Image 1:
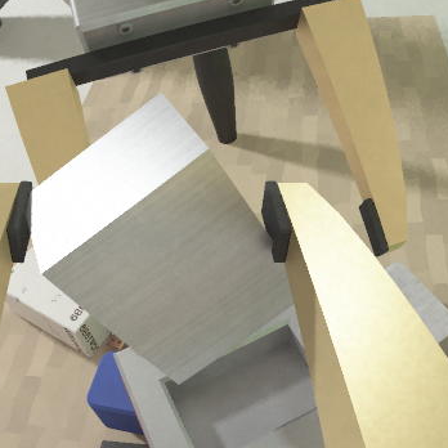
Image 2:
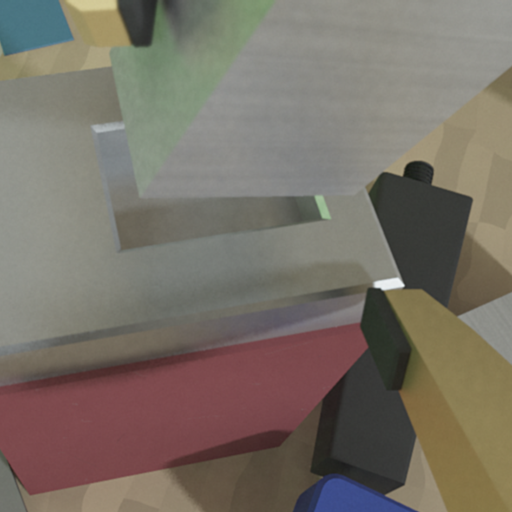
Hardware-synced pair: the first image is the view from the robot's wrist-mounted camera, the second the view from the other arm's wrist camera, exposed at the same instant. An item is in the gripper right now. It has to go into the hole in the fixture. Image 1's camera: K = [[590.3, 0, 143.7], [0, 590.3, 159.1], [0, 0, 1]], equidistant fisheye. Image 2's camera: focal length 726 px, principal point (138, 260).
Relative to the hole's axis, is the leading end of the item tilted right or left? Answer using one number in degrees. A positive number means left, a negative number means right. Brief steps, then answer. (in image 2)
Leading end at (234, 125)
20 mm back along its center line: (308, 30)
If it were straight, that would be at (259, 19)
The difference has a component of 51.4 px right
At about 8.62 px/mm, that's 51.4 / 8.62 = 6.0 mm
Its upper end leans asin(6.0 / 20) = 17° that way, so its leading end points left
=> 17
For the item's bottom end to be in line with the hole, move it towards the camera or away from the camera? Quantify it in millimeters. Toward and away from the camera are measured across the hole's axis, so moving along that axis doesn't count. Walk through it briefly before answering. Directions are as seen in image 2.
Image 2: leading end at (234, 125), hole at (207, 171)
Image 1: leading end at (222, 305), hole at (247, 389)
Let g be the gap along the axis, d the offset away from image 2's camera, and s the offset to the right in image 2
s ≈ 2.7 mm
In image 2 it looks 6.9 mm out along the axis: 0.57 g + 0.82 d - 0.01 s = 6.9
In image 1 it looks 19.5 mm out along the axis: 0.45 g - 0.88 d + 0.16 s = 19.5
Solving: g = 25.0 mm, d = -8.9 mm
=> away, 8.9 mm
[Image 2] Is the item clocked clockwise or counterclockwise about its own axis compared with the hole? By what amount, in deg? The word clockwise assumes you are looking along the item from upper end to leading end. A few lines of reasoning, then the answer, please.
Across its leading end, its midline runs from (216, 60) to (253, 196)
Matched to the hole, that would run from (217, 60) to (253, 196)
So it's rolled about 1° counterclockwise
=> counterclockwise, 1°
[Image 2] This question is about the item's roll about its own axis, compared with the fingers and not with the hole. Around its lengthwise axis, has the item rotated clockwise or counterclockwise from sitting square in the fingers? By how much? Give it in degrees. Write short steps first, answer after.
Across its leading end, its midline runs from (216, 60) to (253, 196)
Square in the fingers, that would run from (241, 65) to (226, 192)
So it's rolled about 21° counterclockwise
=> counterclockwise, 21°
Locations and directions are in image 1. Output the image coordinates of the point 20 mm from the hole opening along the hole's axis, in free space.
(237, 350)
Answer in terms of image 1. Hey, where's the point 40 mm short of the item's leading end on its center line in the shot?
(123, 196)
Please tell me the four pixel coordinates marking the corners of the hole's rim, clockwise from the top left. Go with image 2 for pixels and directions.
(96, 129), (283, 102), (323, 215), (121, 247)
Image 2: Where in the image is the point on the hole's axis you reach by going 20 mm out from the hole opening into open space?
(221, 97)
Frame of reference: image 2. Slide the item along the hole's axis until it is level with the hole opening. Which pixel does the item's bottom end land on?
(213, 216)
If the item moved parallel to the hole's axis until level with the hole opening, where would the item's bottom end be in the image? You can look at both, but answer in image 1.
(235, 359)
